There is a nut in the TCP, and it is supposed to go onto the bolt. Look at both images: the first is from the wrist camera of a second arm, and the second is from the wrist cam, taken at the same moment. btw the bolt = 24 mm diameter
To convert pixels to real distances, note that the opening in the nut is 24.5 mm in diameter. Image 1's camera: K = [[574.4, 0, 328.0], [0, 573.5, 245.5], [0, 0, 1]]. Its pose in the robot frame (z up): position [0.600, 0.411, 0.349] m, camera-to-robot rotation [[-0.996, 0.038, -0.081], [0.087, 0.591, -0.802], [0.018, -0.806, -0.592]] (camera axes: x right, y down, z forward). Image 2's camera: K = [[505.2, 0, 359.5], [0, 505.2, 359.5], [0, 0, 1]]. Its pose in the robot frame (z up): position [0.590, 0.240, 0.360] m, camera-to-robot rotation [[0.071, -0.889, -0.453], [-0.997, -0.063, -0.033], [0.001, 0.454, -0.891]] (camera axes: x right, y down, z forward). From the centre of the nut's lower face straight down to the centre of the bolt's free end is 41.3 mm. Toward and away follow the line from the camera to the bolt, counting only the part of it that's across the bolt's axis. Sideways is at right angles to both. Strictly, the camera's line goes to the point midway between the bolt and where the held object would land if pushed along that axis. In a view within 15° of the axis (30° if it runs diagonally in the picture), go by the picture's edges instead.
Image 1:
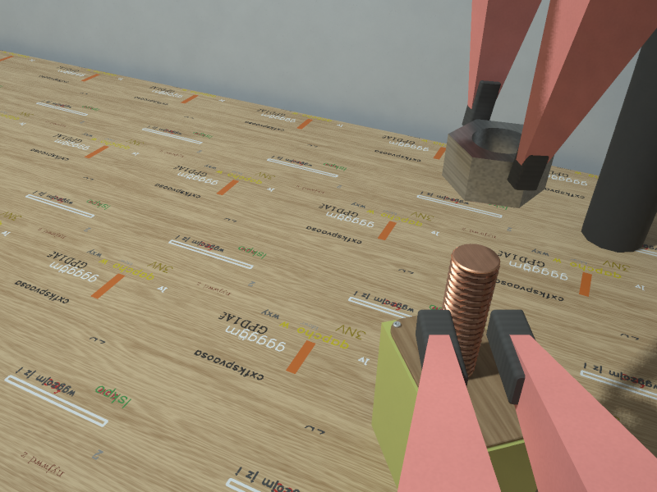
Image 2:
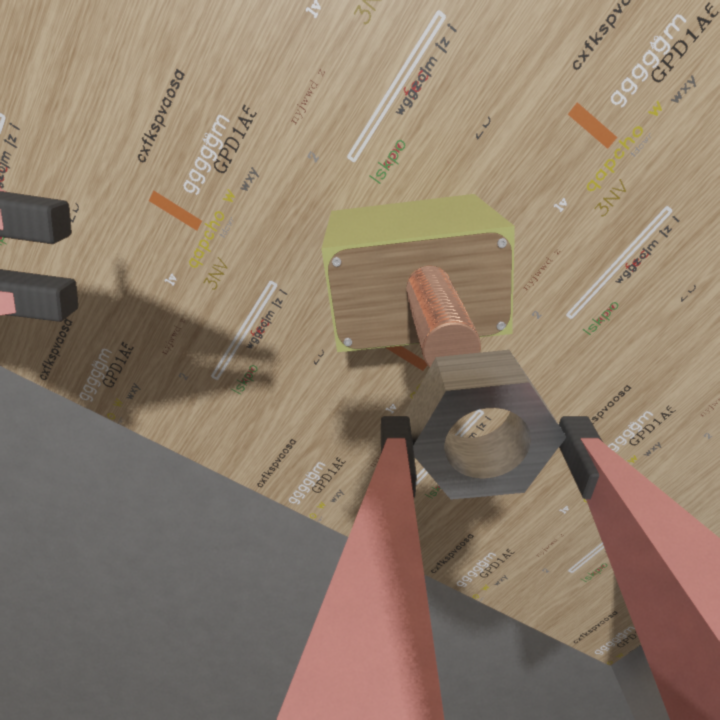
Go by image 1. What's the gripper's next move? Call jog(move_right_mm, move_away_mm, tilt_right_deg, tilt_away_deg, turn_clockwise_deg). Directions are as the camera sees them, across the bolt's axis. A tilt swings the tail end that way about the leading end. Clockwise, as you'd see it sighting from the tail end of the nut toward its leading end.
jog(-0.1, -0.1, 0, 0, 0)
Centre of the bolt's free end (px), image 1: [476, 256]
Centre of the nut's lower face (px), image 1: [492, 182]
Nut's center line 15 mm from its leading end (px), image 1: [498, 151]
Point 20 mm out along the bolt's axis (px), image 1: [483, 222]
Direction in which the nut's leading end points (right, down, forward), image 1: [-0.02, 0.81, 0.59]
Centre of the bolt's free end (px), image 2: [452, 349]
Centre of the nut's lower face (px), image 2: [473, 406]
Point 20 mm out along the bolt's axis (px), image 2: [461, 374]
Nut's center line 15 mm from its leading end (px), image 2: [483, 433]
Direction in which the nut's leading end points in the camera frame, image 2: [0.00, -0.45, 0.89]
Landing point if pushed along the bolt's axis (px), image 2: [452, 350]
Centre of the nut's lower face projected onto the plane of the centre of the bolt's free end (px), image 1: [476, 256]
